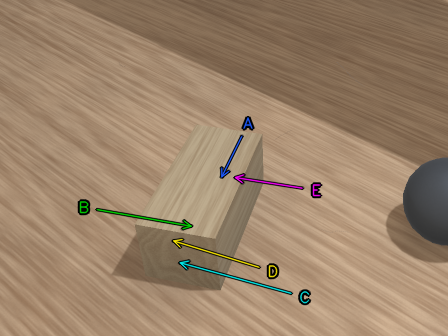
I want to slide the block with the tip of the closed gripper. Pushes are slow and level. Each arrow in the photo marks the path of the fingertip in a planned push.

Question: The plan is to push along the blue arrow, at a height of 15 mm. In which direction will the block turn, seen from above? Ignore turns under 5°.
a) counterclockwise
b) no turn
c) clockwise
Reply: b
